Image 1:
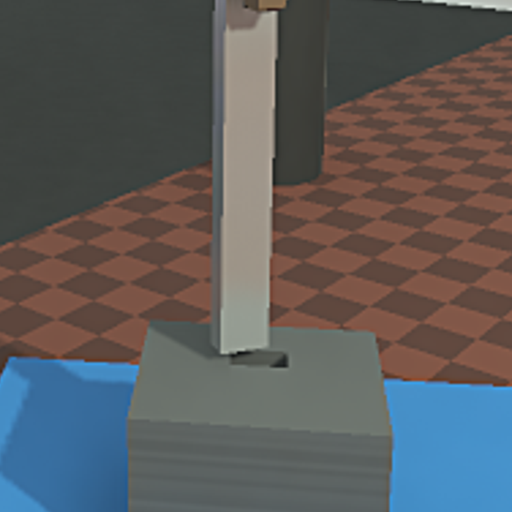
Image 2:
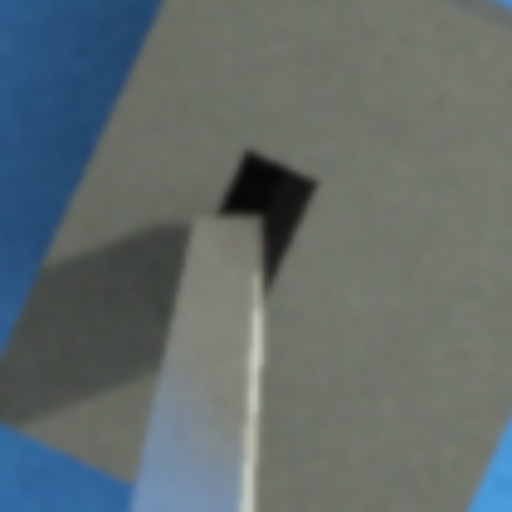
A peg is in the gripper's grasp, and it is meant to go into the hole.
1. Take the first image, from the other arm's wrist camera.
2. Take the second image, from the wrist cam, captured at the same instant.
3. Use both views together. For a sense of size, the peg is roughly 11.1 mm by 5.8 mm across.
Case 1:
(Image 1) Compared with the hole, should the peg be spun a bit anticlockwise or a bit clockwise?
clockwise
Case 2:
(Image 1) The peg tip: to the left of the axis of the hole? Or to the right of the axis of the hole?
Left
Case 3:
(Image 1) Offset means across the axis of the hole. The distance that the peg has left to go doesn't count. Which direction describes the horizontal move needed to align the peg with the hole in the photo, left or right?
Right
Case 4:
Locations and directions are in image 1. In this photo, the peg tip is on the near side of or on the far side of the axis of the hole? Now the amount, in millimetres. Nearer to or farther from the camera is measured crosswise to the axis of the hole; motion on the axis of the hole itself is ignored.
Far side, 0.5 mm
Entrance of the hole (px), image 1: (259, 358)
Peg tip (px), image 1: (239, 344)
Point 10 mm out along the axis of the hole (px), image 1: (260, 316)
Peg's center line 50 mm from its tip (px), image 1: (243, 126)
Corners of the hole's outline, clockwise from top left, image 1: (230, 348), (287, 352), (288, 368), (229, 364)
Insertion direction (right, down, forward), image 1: [0.02, 0.96, 0.28]
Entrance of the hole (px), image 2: (253, 227)
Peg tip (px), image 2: (228, 278)
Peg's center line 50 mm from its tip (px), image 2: (201, 496)
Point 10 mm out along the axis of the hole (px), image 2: (251, 255)
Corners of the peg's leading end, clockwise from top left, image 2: (195, 216), (260, 216), (260, 340), (195, 340)
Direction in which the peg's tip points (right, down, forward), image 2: [0.00, 0.00, 1.00]
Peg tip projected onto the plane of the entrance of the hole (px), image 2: (229, 270)
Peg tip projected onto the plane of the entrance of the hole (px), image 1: (238, 356)
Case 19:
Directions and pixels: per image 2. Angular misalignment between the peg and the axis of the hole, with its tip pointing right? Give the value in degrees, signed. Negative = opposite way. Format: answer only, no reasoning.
0.0
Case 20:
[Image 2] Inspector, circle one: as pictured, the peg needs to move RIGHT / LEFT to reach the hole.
Right
